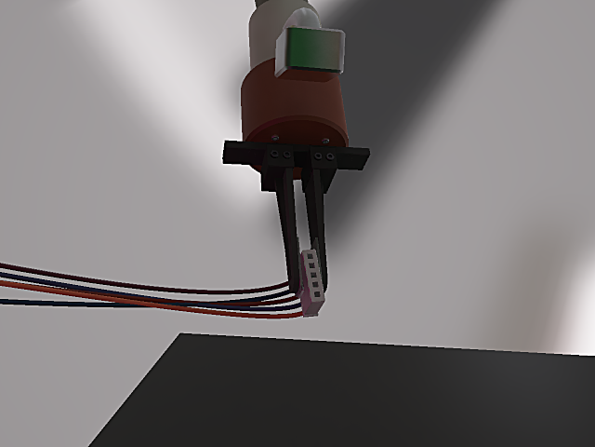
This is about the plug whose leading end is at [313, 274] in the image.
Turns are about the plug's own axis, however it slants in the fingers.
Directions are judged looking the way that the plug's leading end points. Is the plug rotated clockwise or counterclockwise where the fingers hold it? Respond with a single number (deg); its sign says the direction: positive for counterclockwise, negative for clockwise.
-5.1

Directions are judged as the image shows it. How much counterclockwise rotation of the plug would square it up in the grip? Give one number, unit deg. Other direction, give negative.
-5.1

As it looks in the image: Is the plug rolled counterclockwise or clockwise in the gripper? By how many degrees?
5.1° counterclockwise
